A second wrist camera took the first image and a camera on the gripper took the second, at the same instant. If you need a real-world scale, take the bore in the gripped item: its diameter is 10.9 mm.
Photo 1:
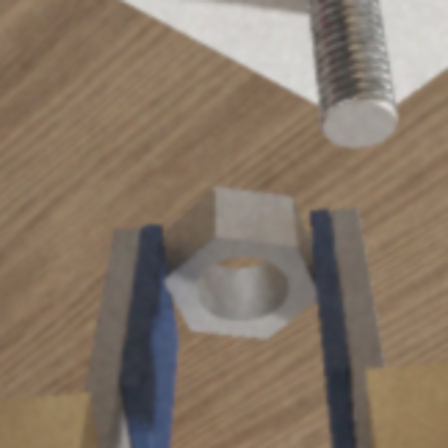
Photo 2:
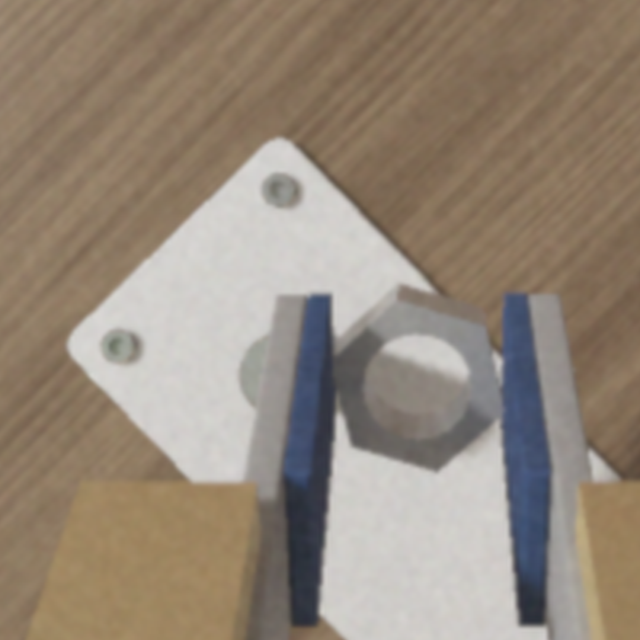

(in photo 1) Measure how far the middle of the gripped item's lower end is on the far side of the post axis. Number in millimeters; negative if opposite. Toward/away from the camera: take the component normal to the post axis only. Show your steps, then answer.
Leading end at (239, 237), post at (359, 125)
Gap along the axis ≈ 13.7 mm
Pushed straight on, it lands at (235, 148)
Its miss has a component of 11.2 px away from the camera
Scale that way ≈ 4.88 px/mm
Offset = 11.2 / 4.88 = 2.3 mm
So: 2.3
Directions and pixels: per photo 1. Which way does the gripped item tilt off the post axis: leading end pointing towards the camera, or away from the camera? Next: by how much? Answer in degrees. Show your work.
Leading end at (239, 237)
10 mm back along its center line: (242, 299)
If it were straight, that would be at (243, 309)
The difference has a component of 8.6 px towards the camera
At about 4.5 px/mm, that's 8.6 / 4.5 = 1.9 mm
Its back end leans asin(1.9 / 10) = 11° that way, so its leading end points away from the camera
So: Away, 11°
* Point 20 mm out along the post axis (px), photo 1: (377, 259)
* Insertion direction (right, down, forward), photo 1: [-0.05, -0.78, 0.62]
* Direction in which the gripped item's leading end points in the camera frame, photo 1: [-0.04, -0.65, 0.76]
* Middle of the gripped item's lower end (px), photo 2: (418, 364)
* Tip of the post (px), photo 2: (279, 375)
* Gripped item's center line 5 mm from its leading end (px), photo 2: (417, 377)
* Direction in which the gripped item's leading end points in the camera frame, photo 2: [0.01, -0.16, 0.99]
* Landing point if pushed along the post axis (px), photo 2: (418, 355)
